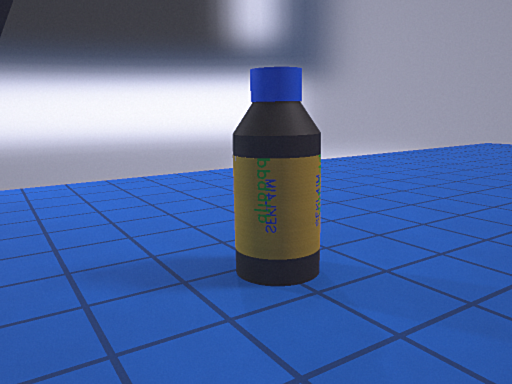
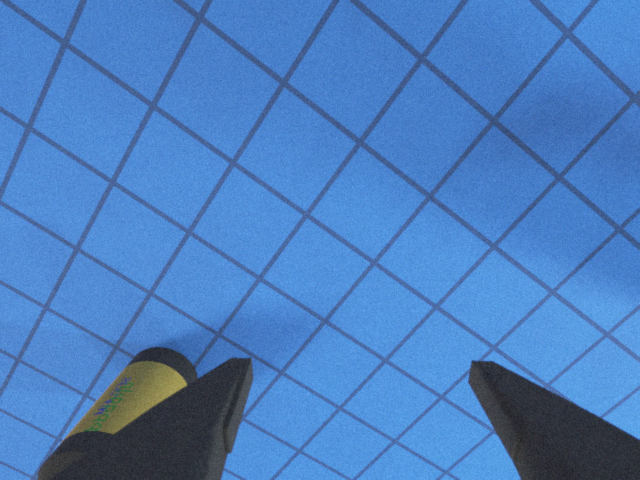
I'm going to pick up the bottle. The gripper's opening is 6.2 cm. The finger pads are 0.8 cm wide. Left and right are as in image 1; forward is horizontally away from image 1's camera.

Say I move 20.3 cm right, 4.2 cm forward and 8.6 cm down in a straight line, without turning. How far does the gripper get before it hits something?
About 14.5 cm
